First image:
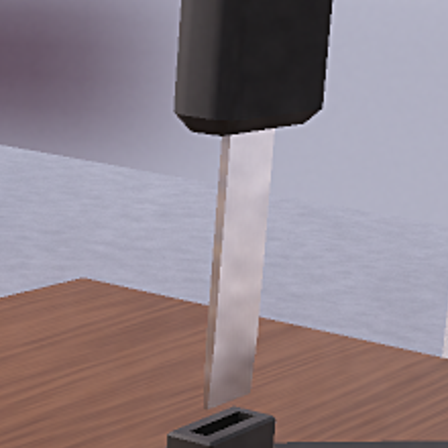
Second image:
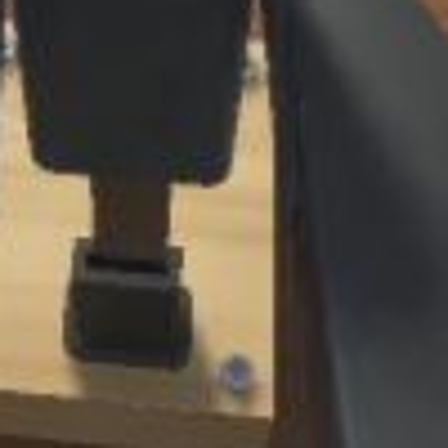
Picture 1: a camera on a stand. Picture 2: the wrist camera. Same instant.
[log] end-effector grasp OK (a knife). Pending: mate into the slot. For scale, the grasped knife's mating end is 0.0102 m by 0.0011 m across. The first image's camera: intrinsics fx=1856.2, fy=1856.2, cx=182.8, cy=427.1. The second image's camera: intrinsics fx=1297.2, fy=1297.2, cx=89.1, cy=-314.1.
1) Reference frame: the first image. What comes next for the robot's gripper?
Shift the knife 1 mm toward the viewer. Then guide it straight in.

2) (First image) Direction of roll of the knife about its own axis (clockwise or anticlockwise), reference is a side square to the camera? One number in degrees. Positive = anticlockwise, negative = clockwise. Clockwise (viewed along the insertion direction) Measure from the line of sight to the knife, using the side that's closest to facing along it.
-30
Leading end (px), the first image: [227, 400]
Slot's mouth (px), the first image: [222, 423]
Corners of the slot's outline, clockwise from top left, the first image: [188, 431], [238, 411], [255, 415], [206, 436]
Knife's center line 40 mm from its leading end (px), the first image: [254, 66]
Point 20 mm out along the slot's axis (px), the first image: [235, 261]
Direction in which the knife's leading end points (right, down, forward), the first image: [-0.07, 0.95, 0.29]
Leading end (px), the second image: [131, 256]
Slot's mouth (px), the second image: [126, 263]
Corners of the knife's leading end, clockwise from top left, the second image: [94, 251], [168, 258], [167, 262], [94, 255]
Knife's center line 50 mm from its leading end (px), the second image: [131, 84]
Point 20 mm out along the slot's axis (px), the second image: [125, 205]
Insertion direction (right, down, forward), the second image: [0.03, 0.69, 0.72]
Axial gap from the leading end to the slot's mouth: 3 mm
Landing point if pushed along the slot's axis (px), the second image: [131, 264]
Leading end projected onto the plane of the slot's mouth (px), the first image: [225, 422]

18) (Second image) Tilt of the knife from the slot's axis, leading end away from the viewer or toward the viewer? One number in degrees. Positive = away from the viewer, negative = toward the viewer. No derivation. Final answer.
0

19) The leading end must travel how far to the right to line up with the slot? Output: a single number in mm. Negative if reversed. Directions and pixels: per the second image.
-1
